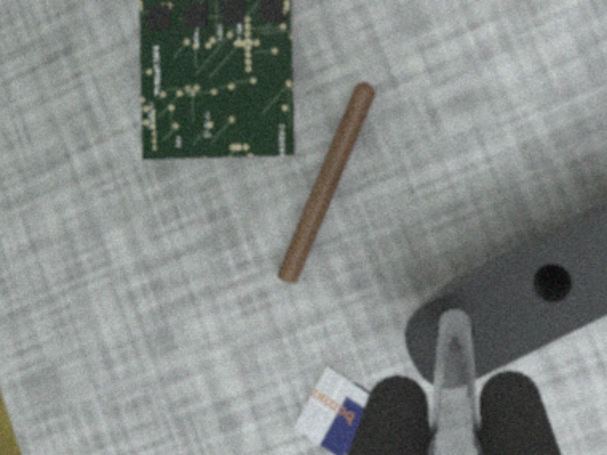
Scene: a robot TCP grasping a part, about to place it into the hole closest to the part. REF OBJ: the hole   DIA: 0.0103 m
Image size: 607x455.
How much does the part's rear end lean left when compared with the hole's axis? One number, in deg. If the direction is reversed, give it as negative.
-9.9
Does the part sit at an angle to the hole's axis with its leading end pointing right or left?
left
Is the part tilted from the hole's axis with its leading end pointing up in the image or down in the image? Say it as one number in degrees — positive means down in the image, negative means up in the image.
-0.5
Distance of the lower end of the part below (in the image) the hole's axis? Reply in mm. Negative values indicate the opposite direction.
-3.6
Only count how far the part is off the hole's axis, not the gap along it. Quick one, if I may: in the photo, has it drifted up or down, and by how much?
Up, 3.6 mm
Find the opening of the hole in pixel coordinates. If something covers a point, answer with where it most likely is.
(454, 332)
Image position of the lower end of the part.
(454, 324)
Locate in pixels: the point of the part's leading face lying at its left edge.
(440, 324)
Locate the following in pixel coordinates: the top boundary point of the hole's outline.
(454, 313)
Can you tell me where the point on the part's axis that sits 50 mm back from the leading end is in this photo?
(455, 386)
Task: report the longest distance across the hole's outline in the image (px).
39 px
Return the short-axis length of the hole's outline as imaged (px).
37 px
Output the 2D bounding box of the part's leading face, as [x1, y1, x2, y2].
[440, 310, 468, 338]
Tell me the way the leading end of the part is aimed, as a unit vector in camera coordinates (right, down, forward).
[0.01, 0.00, 1.00]
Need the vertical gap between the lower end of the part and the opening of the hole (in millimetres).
5.4 mm
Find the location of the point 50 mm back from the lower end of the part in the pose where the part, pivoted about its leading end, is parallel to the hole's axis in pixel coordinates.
(410, 383)
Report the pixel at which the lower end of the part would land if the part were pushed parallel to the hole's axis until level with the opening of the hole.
(458, 319)
